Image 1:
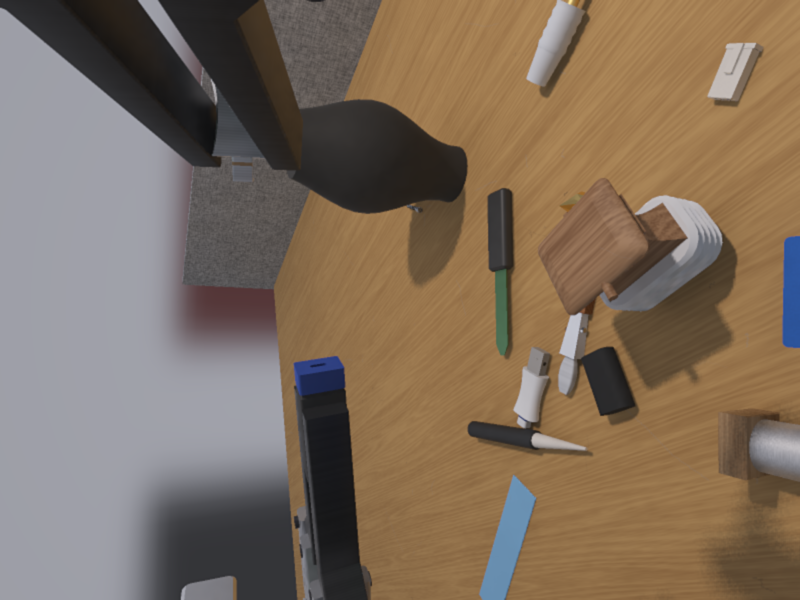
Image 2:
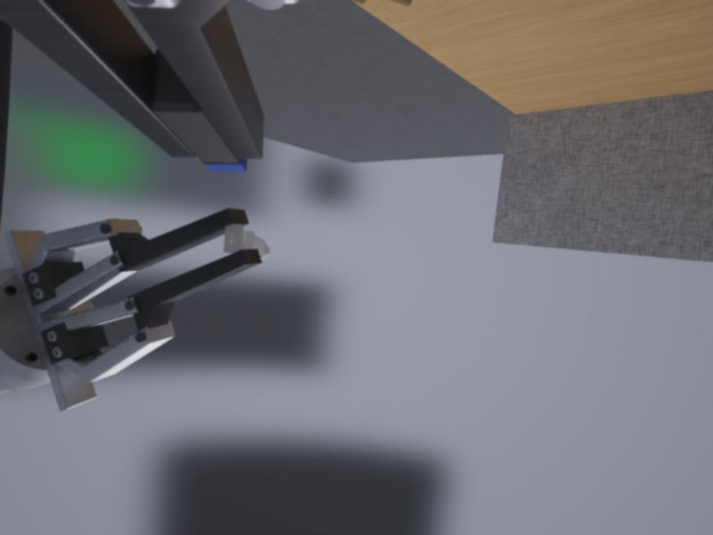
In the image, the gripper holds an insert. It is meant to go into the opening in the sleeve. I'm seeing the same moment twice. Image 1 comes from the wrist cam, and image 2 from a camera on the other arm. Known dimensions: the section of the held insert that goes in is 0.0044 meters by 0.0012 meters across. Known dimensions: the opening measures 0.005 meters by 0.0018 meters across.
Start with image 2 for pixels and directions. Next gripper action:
Tilt the insert's tail end 4° down in the image, pivoting on its leading end. Roll it 4° clockwise, as seen from its tail end. Shift the insert 14.5 mm right and 15.4 mm up in the image. Then guide it straight in.
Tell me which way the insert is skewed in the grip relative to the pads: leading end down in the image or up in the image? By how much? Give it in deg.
0°
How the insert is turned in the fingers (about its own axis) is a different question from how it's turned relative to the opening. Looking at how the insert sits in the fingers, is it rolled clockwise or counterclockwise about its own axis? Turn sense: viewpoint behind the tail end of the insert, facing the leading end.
Counterclockwise
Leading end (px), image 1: (243, 181)
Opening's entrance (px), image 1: (318, 365)
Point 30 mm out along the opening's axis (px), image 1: (310, 265)
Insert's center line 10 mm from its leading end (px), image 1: (241, 135)
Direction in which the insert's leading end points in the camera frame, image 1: [-0.04, 0.97, 0.25]
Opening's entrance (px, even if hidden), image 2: (229, 149)
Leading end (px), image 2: (229, 237)
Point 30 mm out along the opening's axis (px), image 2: (253, 182)
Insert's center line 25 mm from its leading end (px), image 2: (245, 243)
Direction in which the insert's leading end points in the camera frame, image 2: [0.04, -0.04, -1.00]
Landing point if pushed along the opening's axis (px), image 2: (175, 201)
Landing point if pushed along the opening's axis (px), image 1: (268, 395)
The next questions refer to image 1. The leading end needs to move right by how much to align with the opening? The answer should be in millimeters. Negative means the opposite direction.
14.1
